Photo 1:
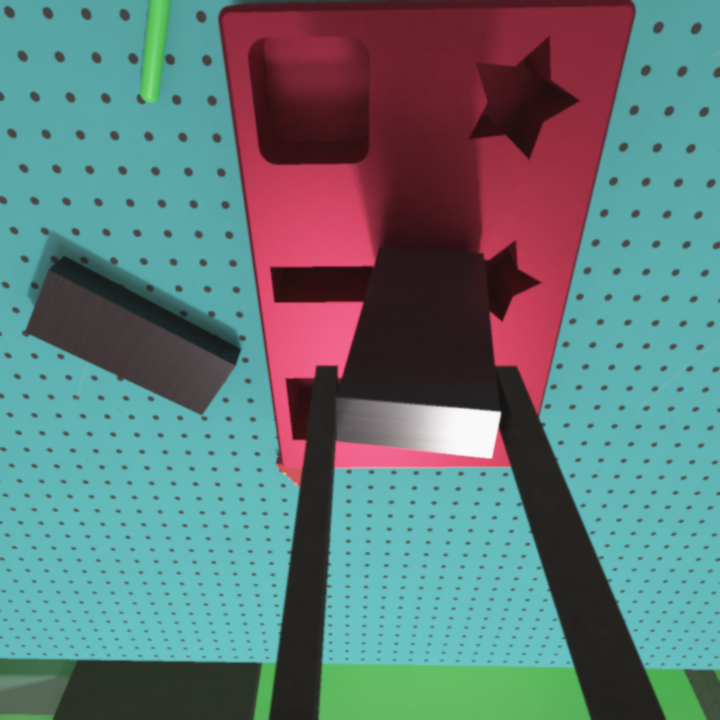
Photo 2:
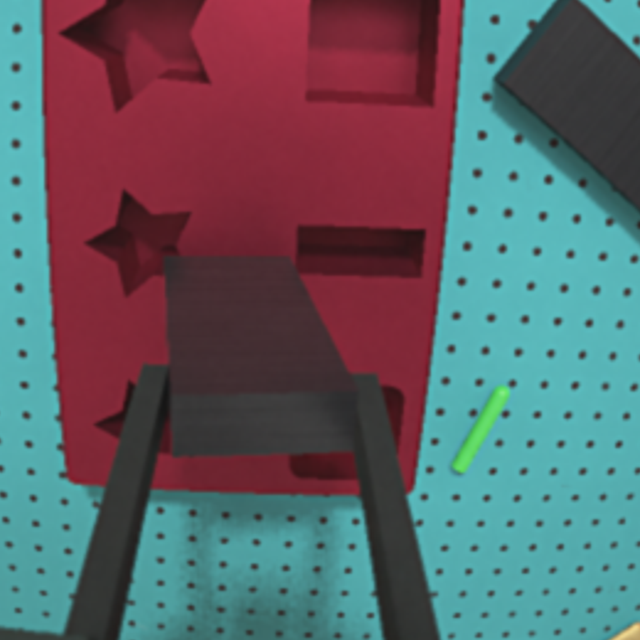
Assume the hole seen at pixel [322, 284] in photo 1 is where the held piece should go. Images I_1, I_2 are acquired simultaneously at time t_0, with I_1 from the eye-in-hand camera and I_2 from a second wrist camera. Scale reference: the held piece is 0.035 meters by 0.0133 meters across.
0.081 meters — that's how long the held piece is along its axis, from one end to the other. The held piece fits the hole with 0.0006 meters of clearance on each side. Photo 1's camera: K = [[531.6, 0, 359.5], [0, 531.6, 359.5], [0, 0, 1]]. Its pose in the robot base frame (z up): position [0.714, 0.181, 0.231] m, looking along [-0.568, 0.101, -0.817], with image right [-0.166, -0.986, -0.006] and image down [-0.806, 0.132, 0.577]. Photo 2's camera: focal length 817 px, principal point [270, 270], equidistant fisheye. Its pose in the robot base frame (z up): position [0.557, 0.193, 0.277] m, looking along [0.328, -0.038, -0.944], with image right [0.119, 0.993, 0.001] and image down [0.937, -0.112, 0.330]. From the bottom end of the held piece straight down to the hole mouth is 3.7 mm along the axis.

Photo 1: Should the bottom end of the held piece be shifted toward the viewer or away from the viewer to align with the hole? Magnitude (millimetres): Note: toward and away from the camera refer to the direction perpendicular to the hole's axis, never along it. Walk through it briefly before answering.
Photo 1: tip at [429, 268], hole at [322, 284]
Photo 2: tip at [226, 278], hole at [360, 251]
Let g be the gap along the axis, d the offset away from photo 1's camera, and s the offset to the right in photo 1
s ≈ 37.6 mm
In photo 1 it looks -11.0 mm out along the axis: 0.46 g + 0.87 d - 0.19 s = -11.0
In photo 2 it looks -5.0 mm out along the axis: 0.33 g - 0.89 d - 0.32 s = -5.0
Solving: g = 3.9 mm, d = -6.5 mm
Answer: 6.5 mm away
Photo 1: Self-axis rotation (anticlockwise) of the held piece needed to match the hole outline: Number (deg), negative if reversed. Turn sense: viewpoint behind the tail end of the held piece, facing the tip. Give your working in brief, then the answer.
Across its tip, its midline runs from [378, 265] to [481, 271]
Matched to the hole, that would run from [378, 265] to [481, 270]
So it's rolled about 1° clockwise
Answer: 1
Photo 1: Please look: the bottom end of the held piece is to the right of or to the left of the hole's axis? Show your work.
Tip at [429, 268], hole at [322, 284]
Gap along the axis ≈ 3.7 mm
Pushed straight in, it lands at [428, 263]
Its miss has a component of 106.5 px to the right
Scale that way ≈ 2.83 px/mm
Offset = 106.5 / 2.83 = 37.6 mm
Answer: Right
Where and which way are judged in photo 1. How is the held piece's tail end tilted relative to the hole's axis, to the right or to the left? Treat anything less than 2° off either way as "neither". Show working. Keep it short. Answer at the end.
Tip at [429, 268]
50 mm back along its center line: [421, 349]
If it were straight, that would be at [448, 350]
The difference has a component of 26.2 px to the left
At about 3.77 px/mm, that's 26.2 / 3.77 = 6.9 mm
Its tail end leans asin(6.9 / 50) = 8° that way, so its tip points to the right
Answer: Left
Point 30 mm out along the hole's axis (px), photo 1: [316, 329]
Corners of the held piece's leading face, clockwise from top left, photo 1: [378, 247], [483, 253], [478, 288], [378, 282]
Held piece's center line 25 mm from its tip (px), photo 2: [235, 312]
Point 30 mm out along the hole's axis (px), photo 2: [373, 289]
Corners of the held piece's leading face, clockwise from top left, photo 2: [163, 255], [289, 255], [287, 300], [163, 301]
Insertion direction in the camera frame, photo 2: [0.00, -0.33, 0.94]
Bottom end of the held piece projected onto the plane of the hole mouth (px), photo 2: [226, 273]
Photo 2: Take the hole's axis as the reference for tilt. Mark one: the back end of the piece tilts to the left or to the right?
right
